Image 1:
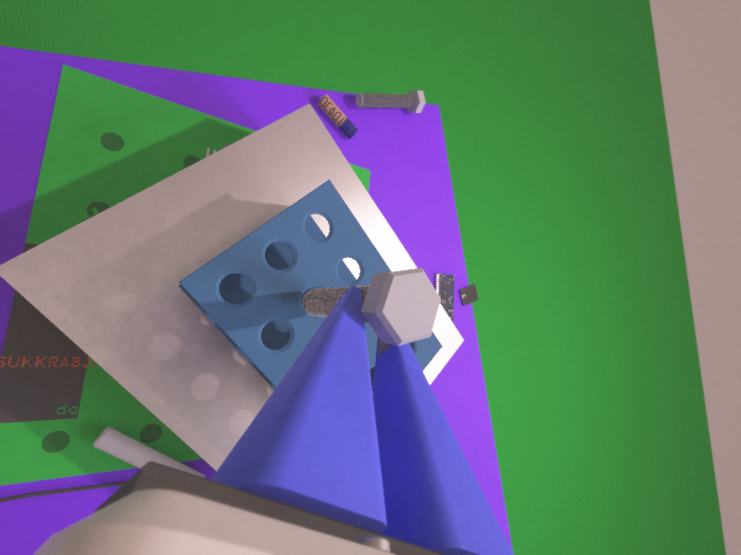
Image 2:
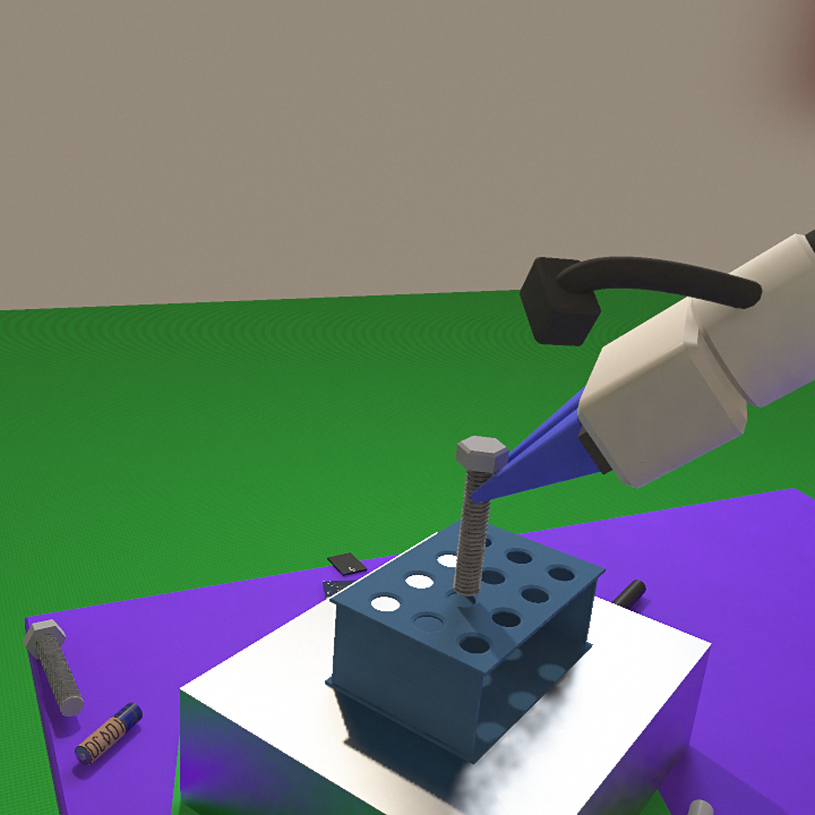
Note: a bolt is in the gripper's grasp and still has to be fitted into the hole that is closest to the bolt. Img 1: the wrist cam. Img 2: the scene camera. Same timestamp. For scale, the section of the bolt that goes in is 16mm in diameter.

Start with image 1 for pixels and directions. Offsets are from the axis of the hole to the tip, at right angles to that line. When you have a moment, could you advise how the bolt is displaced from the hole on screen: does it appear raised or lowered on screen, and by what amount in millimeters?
Lowered, 1 mm
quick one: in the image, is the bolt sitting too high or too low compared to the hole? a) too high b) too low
b
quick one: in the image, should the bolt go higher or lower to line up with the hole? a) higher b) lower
a
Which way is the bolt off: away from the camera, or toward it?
toward
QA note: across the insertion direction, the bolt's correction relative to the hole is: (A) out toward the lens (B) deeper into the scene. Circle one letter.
B
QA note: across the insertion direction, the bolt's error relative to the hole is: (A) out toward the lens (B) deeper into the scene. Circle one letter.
A
